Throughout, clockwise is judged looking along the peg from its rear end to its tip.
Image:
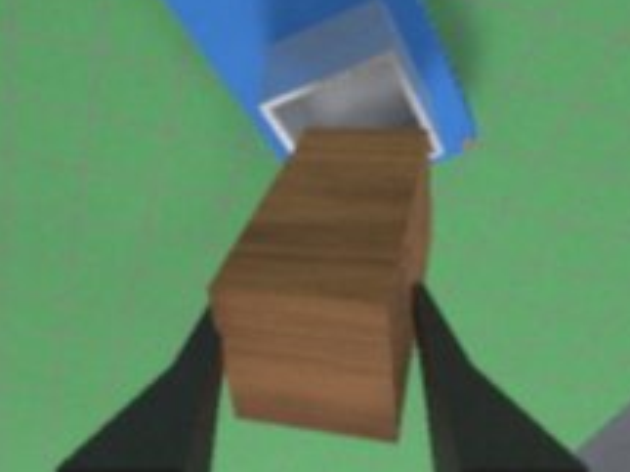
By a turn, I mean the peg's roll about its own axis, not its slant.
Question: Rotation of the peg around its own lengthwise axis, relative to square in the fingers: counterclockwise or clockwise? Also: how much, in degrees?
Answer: 6° counterclockwise
